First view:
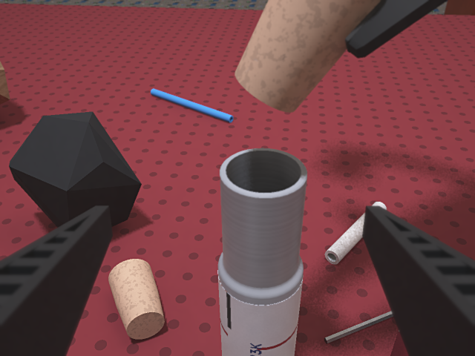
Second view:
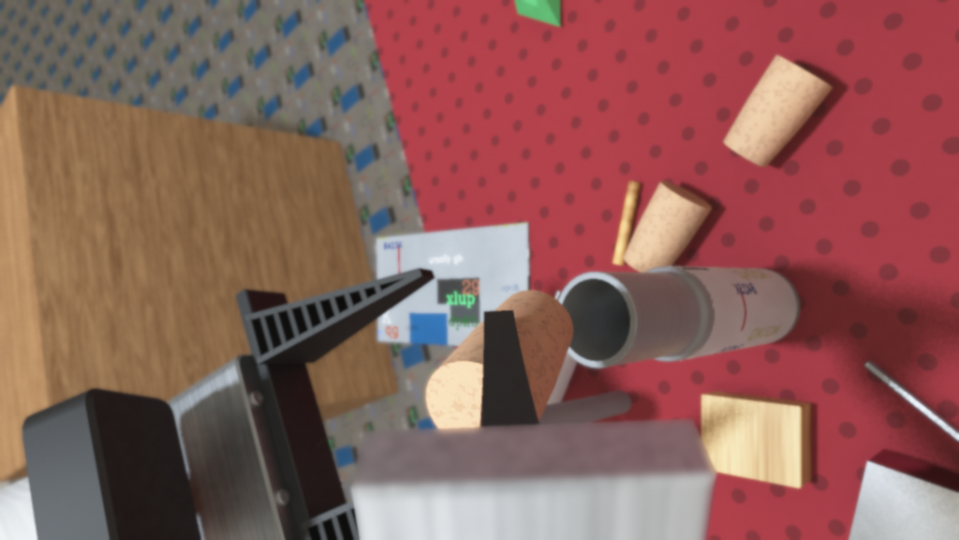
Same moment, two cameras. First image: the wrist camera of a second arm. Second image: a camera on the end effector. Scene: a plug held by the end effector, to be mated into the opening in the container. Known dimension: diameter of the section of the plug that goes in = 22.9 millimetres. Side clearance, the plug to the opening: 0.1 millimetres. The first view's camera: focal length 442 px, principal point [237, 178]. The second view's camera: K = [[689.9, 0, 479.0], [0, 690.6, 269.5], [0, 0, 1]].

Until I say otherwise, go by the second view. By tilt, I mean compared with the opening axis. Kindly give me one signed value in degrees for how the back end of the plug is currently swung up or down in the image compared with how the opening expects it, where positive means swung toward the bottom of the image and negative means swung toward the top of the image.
+27°
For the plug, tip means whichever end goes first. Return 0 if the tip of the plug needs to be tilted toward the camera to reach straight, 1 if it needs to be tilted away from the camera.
0
